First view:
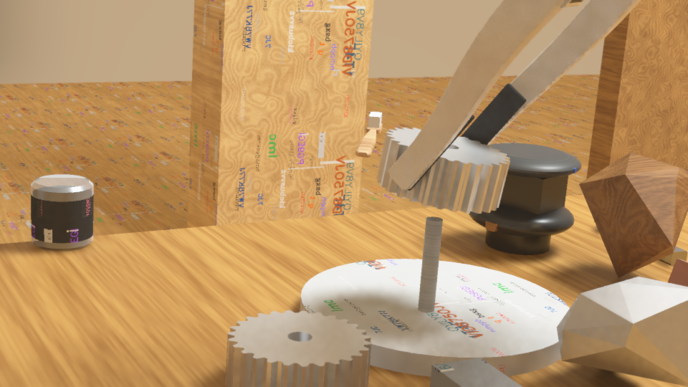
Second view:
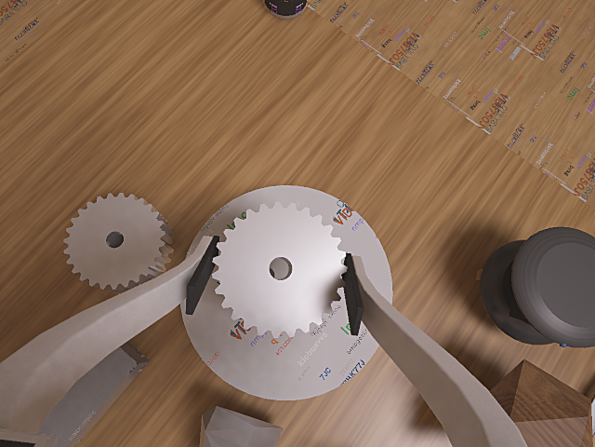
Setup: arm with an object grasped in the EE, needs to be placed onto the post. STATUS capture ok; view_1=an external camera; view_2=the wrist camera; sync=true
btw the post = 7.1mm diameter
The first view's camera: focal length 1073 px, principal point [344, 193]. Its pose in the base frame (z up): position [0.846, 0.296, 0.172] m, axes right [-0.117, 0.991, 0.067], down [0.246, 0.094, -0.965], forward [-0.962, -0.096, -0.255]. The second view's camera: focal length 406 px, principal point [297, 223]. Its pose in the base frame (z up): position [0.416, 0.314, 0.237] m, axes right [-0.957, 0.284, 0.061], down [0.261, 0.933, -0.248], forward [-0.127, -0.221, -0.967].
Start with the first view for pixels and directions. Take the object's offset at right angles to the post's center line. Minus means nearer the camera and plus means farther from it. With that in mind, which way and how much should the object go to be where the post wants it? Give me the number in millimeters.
-5.2 mm
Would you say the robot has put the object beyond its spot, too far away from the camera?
Yes
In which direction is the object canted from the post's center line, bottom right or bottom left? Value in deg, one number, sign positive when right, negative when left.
-8
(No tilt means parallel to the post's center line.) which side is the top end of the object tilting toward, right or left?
right
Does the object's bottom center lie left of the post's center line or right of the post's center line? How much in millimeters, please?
0.2 mm right
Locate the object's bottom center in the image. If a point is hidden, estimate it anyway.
[437, 191]
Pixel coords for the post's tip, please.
[434, 218]
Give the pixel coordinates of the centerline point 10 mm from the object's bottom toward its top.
[442, 169]
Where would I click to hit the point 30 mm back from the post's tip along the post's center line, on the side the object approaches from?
[440, 149]
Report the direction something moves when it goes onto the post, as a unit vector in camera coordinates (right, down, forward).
[-0.07, 0.96, 0.25]
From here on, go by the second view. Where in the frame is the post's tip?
[266, 275]
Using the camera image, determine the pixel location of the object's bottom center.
[278, 269]
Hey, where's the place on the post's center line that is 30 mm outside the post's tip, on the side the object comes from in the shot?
[266, 265]
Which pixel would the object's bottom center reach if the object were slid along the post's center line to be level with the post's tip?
[278, 272]
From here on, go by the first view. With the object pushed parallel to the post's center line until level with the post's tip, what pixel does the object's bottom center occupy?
[435, 215]
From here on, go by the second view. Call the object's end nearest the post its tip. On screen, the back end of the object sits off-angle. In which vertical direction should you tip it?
Up
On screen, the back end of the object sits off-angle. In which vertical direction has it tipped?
Down
